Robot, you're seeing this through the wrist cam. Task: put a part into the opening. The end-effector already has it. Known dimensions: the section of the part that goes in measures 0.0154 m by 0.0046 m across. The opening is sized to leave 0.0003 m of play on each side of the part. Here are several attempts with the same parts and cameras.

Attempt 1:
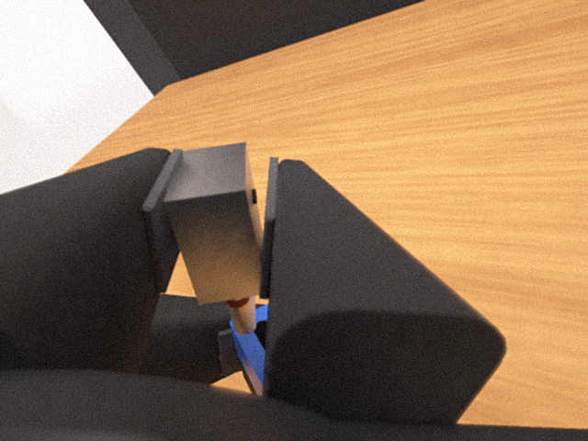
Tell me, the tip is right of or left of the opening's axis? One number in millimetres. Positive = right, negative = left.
-4.5
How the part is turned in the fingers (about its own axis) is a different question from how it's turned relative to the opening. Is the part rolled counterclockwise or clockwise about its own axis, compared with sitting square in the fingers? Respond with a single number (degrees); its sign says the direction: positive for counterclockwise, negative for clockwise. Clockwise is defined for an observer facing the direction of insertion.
5.1
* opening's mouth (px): (271, 342)

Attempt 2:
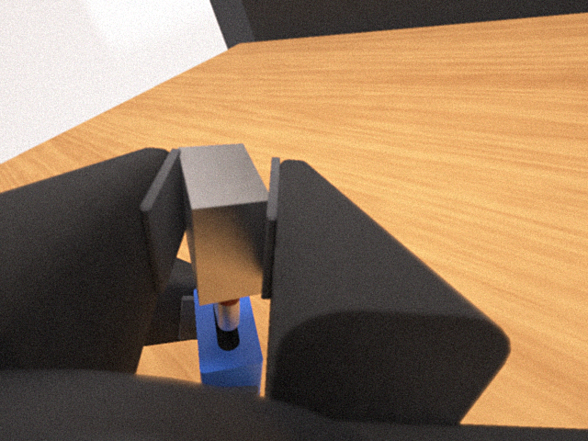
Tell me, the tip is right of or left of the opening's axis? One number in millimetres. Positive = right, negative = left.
-0.4
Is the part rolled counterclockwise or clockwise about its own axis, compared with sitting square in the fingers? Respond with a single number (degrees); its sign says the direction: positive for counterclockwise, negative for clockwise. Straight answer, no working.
18.9
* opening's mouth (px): (225, 322)
